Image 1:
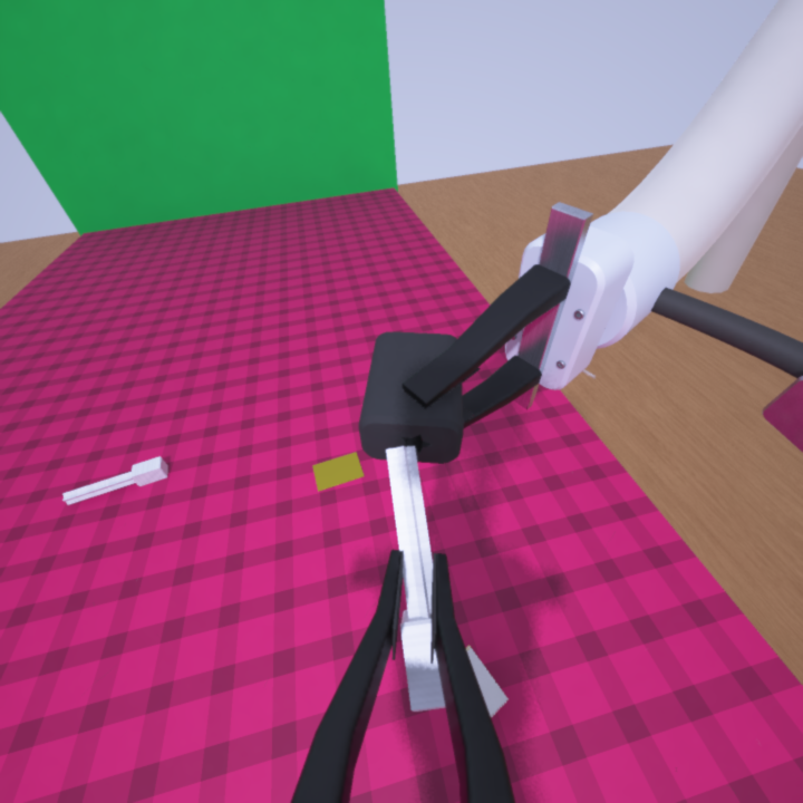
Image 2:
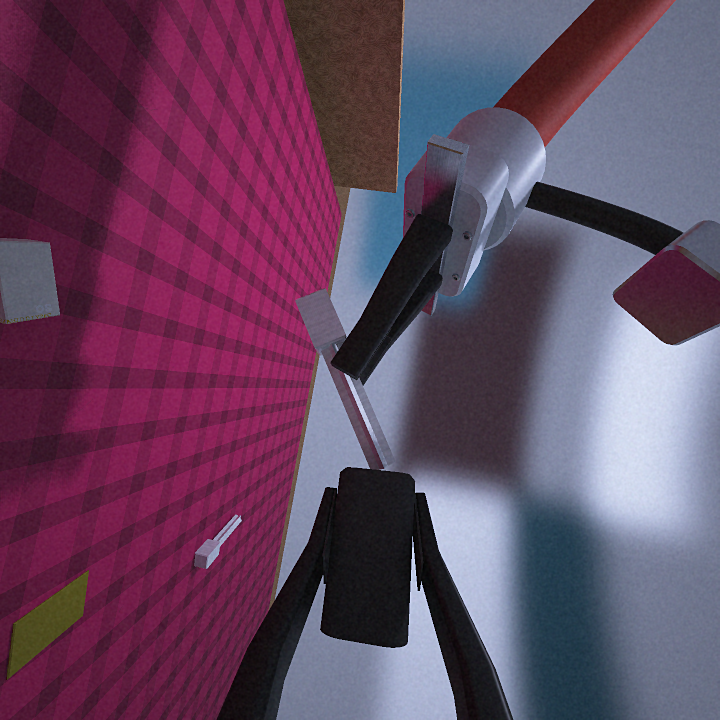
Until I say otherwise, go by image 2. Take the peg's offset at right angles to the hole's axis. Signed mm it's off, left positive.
-1.3 mm

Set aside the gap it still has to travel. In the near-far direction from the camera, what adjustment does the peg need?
Move it nearer the camera.

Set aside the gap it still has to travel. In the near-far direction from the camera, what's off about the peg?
It's too far from the camera.

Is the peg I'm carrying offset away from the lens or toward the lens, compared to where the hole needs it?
It's offset away from the lens.

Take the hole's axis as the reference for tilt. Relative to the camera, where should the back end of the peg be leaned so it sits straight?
Away from the camera

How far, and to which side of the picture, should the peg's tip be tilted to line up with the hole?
28.8° to the left

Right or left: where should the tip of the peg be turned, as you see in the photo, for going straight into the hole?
left

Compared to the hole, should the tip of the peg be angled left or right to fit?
Left.
